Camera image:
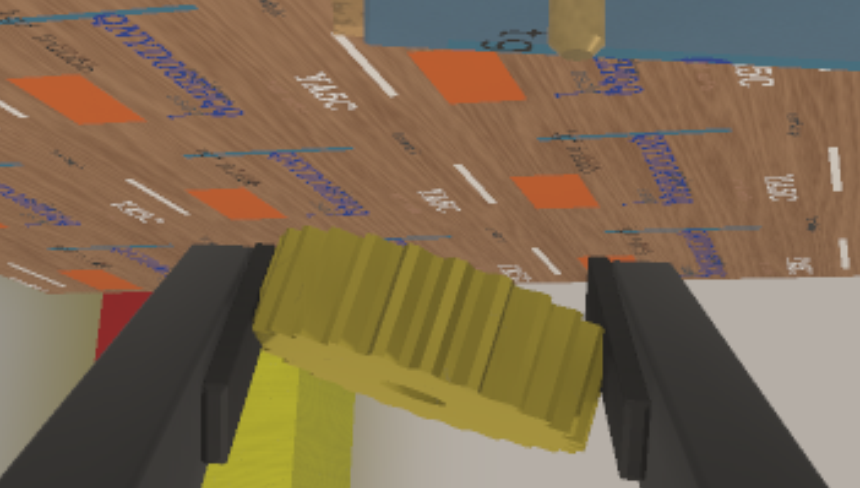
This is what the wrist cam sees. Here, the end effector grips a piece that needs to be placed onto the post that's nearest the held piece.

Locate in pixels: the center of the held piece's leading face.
(445, 293)
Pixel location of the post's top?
(576, 55)
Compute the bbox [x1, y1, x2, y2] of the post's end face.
[560, 49, 592, 60]
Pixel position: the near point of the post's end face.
(577, 49)
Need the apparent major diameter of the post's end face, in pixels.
32 px
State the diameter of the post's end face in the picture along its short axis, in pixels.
11 px
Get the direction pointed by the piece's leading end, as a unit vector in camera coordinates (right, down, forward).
[0.31, -0.88, 0.36]
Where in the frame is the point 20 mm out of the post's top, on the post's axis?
(576, 270)
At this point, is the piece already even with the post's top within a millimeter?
No
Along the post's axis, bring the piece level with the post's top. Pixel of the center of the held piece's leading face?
(454, 50)
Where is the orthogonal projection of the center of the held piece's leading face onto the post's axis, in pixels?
(576, 298)
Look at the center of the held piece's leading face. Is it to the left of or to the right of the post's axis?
Left
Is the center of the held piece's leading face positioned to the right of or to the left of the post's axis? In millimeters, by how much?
Left, 11.3 mm
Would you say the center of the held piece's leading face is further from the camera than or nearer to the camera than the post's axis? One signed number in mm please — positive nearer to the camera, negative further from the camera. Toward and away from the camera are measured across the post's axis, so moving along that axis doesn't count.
+0.5
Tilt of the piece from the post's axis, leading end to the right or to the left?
Right
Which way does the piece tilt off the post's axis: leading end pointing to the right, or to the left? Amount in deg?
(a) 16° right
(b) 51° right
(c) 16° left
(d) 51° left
a
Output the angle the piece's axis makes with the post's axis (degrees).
16°
